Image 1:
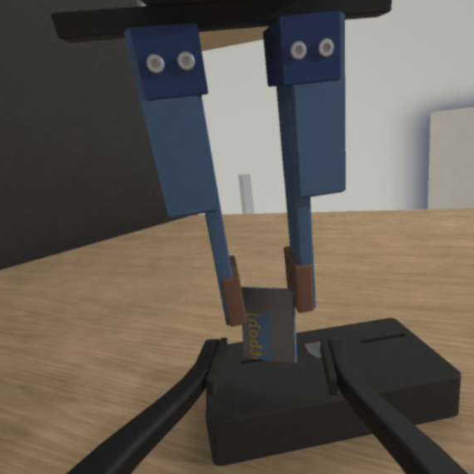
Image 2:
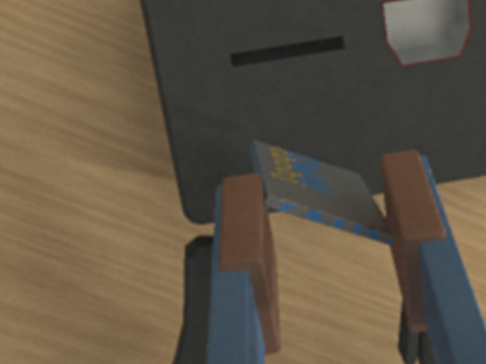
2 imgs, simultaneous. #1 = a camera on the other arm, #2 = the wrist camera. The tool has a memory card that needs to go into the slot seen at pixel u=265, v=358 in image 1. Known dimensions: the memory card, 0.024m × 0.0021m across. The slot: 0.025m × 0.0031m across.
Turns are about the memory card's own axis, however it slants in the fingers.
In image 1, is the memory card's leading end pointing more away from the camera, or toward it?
away

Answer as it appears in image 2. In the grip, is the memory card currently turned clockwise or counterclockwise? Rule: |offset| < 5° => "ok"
clockwise

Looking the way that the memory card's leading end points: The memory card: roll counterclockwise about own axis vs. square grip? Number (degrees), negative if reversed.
-29

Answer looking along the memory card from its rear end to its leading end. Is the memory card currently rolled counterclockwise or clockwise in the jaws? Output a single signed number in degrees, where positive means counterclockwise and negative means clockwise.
-29

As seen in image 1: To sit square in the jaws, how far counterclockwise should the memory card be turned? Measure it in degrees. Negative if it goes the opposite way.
+29
